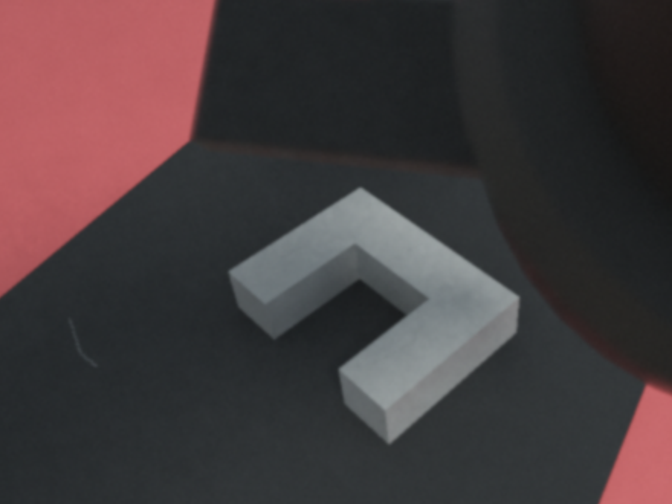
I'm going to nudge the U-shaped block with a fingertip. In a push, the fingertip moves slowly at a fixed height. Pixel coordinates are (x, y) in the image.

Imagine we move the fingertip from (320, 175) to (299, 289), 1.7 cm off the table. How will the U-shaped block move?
It slides, and turns counterclockwise by about 30° (seen from above).

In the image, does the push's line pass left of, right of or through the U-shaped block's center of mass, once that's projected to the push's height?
Left of it

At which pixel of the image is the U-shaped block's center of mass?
(383, 294)

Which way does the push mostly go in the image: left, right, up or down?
down
